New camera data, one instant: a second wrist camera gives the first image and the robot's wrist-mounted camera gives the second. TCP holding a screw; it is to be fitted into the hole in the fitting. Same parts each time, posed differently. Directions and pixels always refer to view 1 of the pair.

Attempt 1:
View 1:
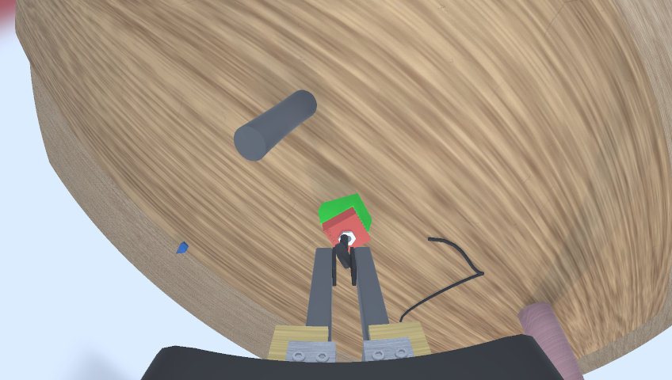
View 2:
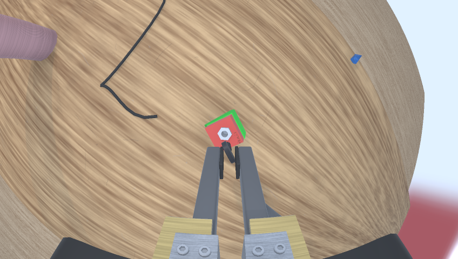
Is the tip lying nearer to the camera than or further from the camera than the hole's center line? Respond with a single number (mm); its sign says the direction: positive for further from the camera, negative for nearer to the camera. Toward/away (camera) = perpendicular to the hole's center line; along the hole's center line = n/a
-8
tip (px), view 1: (344, 237)
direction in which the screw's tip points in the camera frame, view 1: [0.05, -0.44, 0.89]

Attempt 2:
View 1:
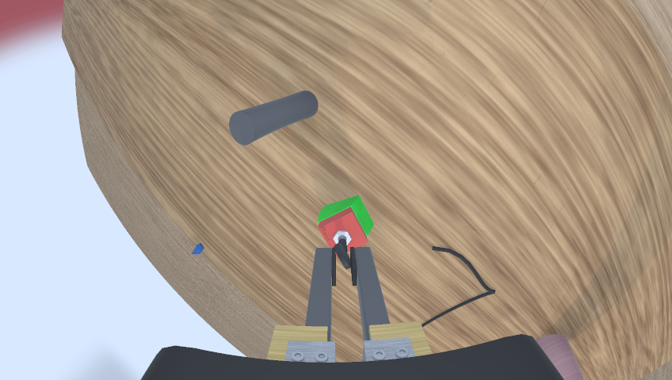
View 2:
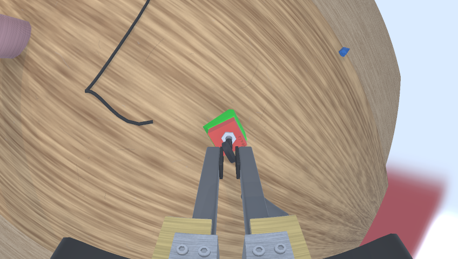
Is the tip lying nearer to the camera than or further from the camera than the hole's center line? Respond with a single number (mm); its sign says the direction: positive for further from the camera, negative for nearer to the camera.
0
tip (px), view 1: (342, 241)
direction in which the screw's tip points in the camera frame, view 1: [0.01, -0.27, 0.96]

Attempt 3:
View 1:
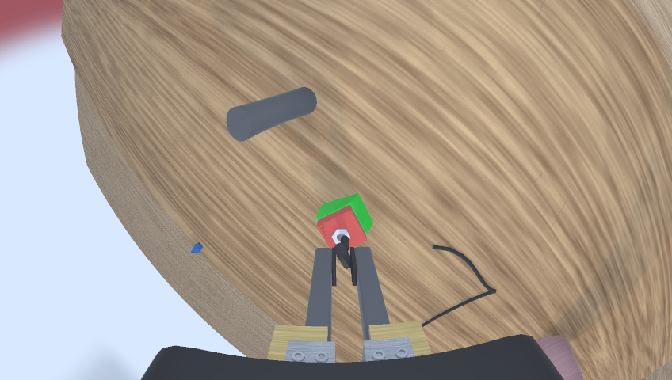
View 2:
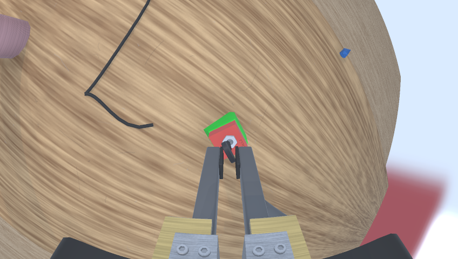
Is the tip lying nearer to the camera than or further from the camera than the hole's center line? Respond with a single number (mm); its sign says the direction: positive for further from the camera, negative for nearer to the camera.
0
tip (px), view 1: (344, 238)
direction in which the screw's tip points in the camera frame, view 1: [0.07, -0.40, 0.92]

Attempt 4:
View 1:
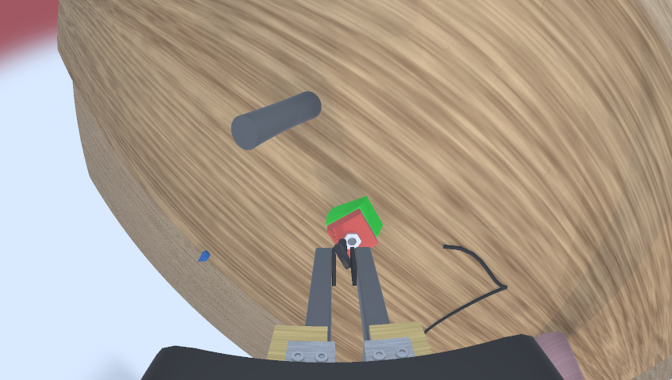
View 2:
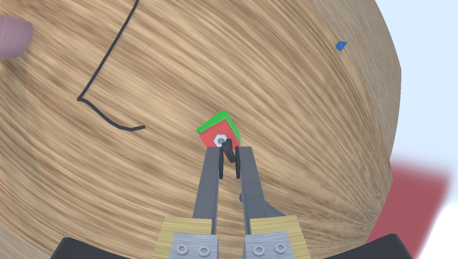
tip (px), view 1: (342, 241)
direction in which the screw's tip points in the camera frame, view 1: [0.01, -0.27, 0.96]
